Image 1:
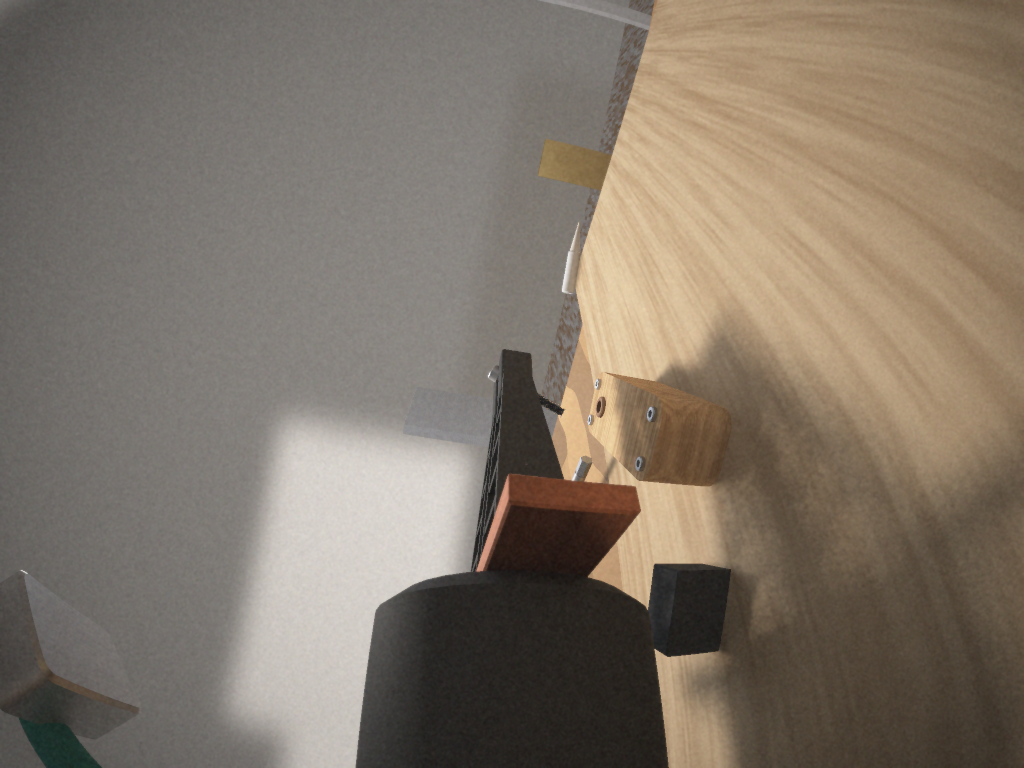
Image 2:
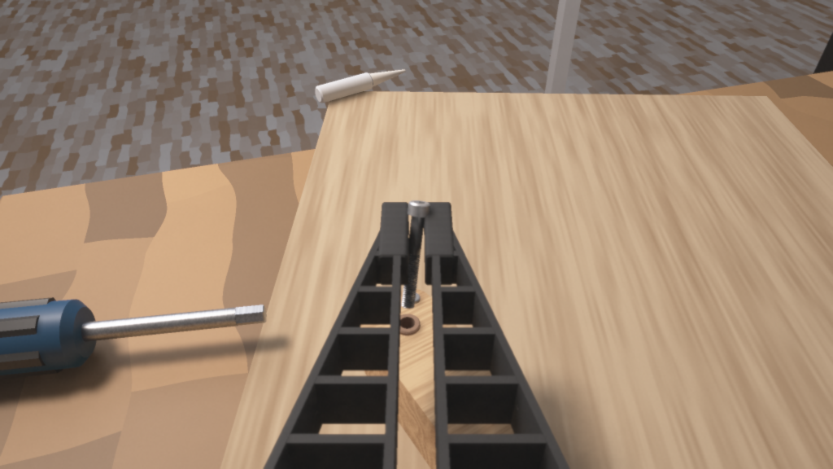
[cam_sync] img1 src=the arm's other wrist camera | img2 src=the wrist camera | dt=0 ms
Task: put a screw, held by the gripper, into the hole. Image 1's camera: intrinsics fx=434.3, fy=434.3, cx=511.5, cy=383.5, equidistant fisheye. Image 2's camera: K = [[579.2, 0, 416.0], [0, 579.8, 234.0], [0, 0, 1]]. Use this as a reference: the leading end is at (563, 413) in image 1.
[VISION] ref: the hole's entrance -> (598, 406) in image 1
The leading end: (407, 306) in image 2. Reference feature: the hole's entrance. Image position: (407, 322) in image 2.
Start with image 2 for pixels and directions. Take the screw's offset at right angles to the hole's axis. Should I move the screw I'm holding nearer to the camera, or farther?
I should move it farther.
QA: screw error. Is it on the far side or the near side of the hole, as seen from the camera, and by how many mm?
Near side, 7 mm
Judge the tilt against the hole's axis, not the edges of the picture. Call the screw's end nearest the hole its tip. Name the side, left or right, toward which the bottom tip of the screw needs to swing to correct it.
right
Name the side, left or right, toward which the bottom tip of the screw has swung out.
left
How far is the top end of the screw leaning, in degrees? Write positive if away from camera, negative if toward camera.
+25.3°
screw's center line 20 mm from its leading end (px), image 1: (518, 386)
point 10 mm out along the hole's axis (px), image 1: (575, 403)
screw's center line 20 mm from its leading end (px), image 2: (415, 242)
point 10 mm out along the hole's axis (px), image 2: (406, 301)
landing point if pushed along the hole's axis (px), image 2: (408, 340)
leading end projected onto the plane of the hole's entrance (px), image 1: (601, 418)
